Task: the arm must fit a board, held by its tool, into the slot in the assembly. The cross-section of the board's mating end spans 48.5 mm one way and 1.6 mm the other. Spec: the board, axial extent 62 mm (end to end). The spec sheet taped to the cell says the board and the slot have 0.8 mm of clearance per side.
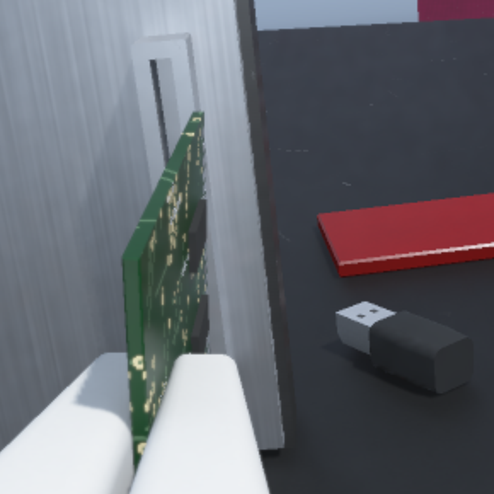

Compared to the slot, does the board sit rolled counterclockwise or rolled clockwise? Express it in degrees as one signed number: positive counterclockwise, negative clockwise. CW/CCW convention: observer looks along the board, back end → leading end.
-6

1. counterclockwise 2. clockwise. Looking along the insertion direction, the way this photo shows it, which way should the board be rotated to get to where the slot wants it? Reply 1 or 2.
1

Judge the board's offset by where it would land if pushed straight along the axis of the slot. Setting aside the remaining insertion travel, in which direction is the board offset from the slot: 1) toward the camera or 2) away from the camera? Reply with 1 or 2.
2

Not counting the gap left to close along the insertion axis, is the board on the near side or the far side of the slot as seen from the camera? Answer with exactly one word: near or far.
far

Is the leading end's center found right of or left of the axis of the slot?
right

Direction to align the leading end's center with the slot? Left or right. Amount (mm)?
5 mm left
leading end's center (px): (202, 272)
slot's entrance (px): (184, 228)
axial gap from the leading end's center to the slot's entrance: 2 mm
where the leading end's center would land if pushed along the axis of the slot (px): (203, 267)
